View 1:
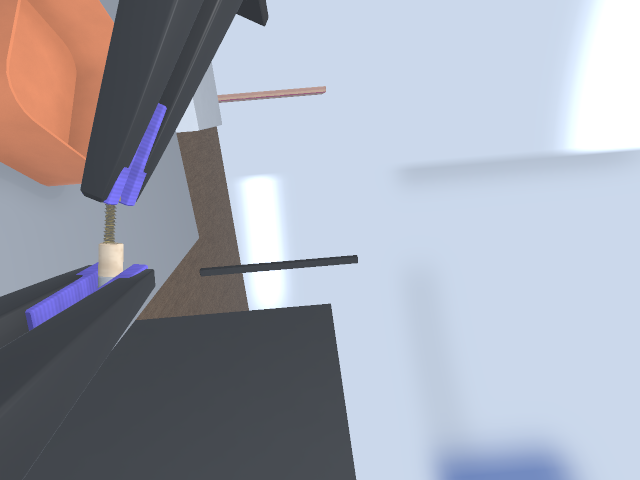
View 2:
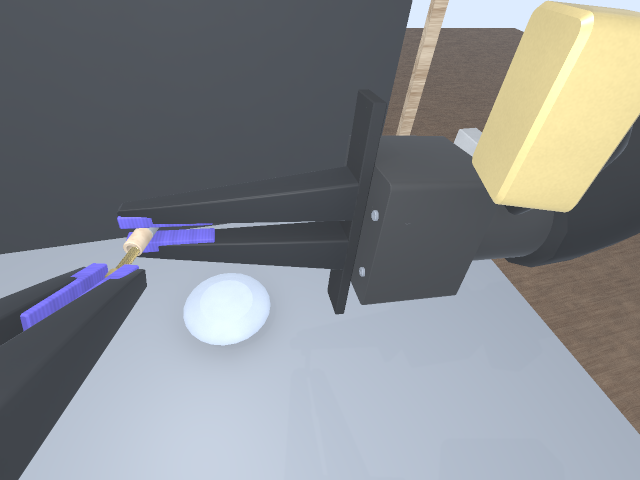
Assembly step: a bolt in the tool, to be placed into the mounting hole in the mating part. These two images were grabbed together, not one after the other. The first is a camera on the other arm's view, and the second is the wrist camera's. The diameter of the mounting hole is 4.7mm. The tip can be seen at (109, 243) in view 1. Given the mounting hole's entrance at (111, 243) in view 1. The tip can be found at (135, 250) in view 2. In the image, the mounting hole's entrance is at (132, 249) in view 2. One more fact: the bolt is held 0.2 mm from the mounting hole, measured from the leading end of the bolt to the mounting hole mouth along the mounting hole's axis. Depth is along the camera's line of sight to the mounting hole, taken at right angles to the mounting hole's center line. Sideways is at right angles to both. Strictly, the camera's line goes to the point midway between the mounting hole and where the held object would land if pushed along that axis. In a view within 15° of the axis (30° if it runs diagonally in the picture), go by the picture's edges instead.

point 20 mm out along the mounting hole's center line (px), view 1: (112, 188)
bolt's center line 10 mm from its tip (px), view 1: (110, 215)
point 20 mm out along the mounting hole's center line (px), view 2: (108, 281)
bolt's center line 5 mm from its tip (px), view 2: (129, 257)
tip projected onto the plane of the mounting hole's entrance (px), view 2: (135, 249)
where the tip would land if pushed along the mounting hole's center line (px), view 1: (109, 243)
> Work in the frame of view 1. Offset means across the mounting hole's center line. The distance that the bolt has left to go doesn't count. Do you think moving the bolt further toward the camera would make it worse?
Yes
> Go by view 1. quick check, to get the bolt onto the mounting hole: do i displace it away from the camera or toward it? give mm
away from the camera, 1 mm
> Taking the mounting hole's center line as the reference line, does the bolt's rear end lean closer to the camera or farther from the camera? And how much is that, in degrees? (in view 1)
farther, 2°
